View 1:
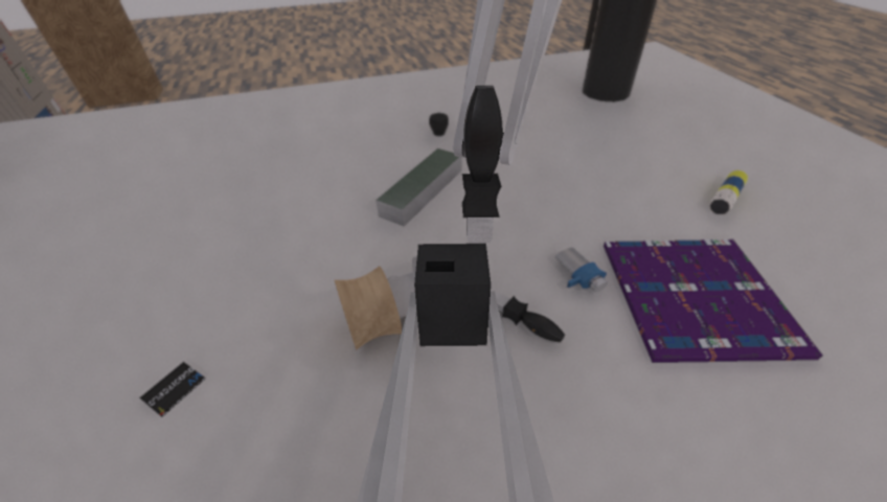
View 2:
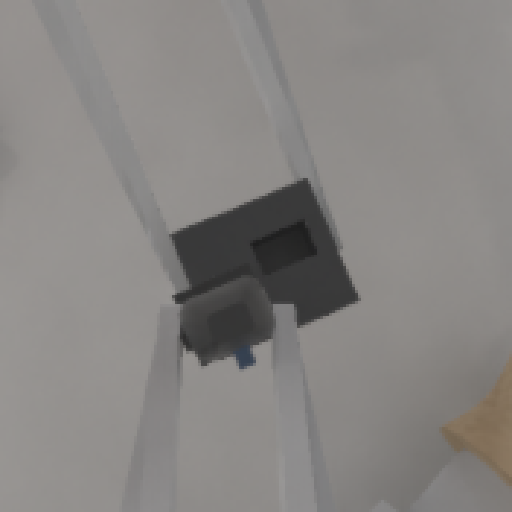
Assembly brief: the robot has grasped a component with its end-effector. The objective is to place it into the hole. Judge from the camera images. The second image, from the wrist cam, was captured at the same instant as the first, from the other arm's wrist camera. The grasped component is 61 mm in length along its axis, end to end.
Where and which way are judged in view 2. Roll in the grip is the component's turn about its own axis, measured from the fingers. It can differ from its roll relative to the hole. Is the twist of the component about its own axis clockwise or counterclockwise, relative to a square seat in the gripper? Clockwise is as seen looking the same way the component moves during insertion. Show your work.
Across its tip, its midline runs from (201, 318) to (241, 301)
Square in the fingers, that would run from (200, 310) to (243, 309)
So it's rolled about 23° counterclockwise
So: Counterclockwise

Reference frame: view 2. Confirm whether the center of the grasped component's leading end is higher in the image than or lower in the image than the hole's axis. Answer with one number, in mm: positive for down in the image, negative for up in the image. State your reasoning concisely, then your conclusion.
Tip at (221, 309), hole at (284, 247)
Gap along the axis ≈ 8.1 mm
Pushed straight in, it lands at (221, 311)
Its miss has a component of 64.2 px down in the image
Scale that way ≈ 4.98 px/mm
Offset = 64.2 / 4.98 = 12.9 mm
So: 12.9

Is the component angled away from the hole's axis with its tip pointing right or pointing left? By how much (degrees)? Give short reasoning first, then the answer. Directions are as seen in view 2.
Tip at (221, 309)
50 mm back along its center line: (228, 319)
If it were straight, that would be at (220, 294)
The difference has a component of 8.6 px right
At about 6.6 px/mm, that's 8.6 / 6.6 = 1.3 mm
Its back end leans asin(1.3 / 50) = 1° that way, so its tip points left
So: Left, 1°

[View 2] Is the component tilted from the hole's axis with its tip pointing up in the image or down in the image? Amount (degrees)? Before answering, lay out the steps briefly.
Tip at (221, 309)
50 mm back along its center line: (228, 319)
If it were straight, that would be at (220, 294)
The difference has a component of 25.1 px down in the image
At about 6.69 px/mm, that's 25.1 / 6.69 = 3.8 mm
Its back end leans asin(3.8 / 50) = 4° that way, so its tip points up in the image
So: Up, 4°

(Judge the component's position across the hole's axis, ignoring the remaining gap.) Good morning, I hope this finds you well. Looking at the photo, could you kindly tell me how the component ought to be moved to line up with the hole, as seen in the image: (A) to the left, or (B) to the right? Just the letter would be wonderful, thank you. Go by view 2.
B

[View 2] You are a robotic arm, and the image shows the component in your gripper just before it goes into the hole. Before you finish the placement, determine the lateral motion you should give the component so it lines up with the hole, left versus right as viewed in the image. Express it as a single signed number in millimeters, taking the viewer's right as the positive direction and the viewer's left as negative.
+12.7 mm

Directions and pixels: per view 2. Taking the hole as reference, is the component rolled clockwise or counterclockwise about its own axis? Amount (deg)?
Counterclockwise, 1°
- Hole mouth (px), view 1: (439, 265)
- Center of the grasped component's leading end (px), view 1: (479, 240)
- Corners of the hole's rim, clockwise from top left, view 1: (426, 260), (453, 260), (453, 271), (425, 271)
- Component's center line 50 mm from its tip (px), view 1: (483, 119)
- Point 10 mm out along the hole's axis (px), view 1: (439, 247)
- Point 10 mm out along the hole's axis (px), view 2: (286, 242)
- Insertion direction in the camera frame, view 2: [0.00, 0.18, 0.98]
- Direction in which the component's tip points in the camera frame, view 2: [-0.03, 0.11, 0.99]
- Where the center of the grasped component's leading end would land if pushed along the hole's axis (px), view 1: (478, 255)
